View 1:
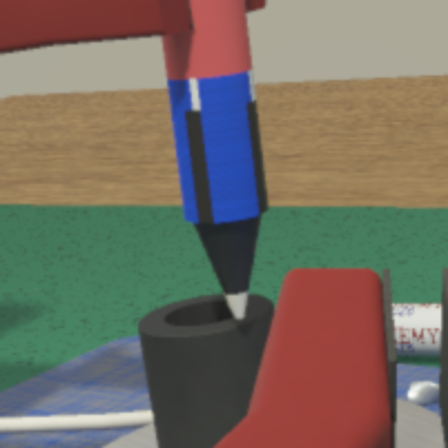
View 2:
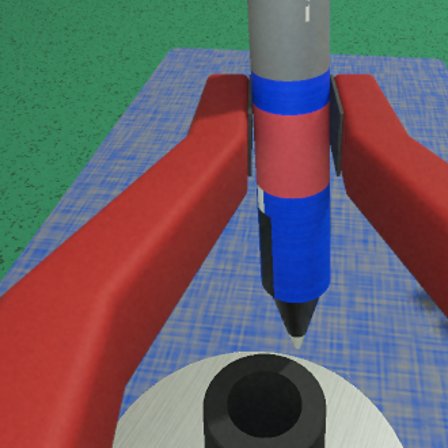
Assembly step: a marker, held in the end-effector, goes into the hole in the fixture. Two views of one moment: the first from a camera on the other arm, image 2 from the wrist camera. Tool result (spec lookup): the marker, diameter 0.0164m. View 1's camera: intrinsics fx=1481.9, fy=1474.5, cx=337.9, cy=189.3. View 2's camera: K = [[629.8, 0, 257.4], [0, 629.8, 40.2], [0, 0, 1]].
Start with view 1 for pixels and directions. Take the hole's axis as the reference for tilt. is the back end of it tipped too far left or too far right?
right

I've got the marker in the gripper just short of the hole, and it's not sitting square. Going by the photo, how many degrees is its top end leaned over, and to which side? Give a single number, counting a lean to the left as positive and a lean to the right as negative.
-2°

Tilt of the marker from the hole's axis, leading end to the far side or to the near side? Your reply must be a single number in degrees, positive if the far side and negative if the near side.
-1

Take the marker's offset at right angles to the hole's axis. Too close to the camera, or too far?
Too close.

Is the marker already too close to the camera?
Yes

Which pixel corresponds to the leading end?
[239, 317]

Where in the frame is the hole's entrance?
[205, 312]

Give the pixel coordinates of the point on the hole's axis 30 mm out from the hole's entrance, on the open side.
[183, 171]

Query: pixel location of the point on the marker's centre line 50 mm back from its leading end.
[208, 64]

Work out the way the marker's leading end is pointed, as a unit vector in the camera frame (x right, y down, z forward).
[0.10, 0.98, 0.18]

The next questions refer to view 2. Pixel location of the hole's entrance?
[264, 402]

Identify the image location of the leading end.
[297, 346]

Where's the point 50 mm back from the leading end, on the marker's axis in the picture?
[292, 170]

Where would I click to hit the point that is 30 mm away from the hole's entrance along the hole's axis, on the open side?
[263, 298]

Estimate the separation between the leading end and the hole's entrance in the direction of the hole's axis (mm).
2 mm

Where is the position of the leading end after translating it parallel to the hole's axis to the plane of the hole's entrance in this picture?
[297, 353]

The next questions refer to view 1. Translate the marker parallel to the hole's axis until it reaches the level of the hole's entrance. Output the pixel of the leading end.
[241, 328]
